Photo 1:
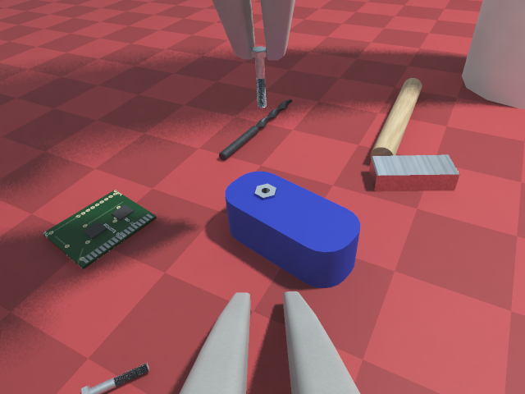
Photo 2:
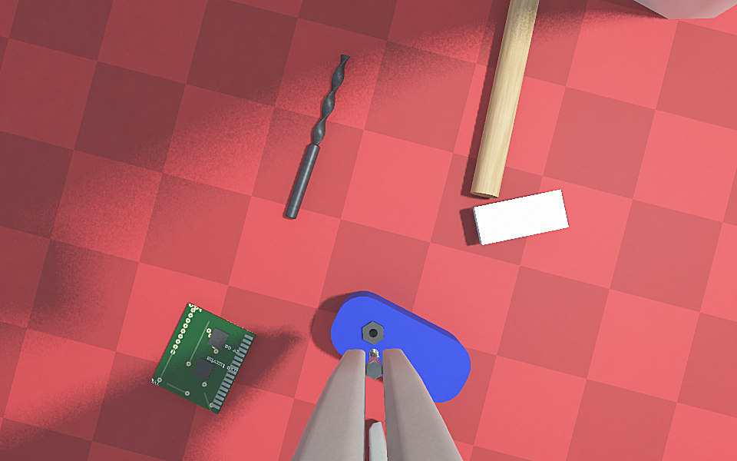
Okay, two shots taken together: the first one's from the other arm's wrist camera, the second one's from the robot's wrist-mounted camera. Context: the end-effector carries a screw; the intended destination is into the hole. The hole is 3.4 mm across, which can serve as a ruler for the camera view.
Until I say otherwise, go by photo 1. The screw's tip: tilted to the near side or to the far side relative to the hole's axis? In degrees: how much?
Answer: 0°
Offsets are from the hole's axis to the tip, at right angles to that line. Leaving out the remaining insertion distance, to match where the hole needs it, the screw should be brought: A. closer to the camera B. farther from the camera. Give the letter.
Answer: A
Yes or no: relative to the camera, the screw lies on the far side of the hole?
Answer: Yes
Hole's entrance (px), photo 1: [265, 190]
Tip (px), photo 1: [262, 106]
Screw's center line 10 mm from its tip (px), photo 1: [260, 77]
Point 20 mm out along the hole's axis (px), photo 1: [263, 147]
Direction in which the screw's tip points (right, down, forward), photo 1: [0.04, 0.77, 0.64]
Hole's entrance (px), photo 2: [373, 333]
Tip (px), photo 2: [373, 353]
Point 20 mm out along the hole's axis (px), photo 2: [373, 344]
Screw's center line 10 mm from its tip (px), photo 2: [373, 361]
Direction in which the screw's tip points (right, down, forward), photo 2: [0.01, 0.01, 1.00]
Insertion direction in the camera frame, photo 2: [0.01, 0.01, 1.00]
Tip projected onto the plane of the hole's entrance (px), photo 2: [373, 331]
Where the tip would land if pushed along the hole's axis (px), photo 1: [266, 189]
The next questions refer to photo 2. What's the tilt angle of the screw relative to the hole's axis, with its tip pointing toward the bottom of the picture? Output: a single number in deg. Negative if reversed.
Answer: 0
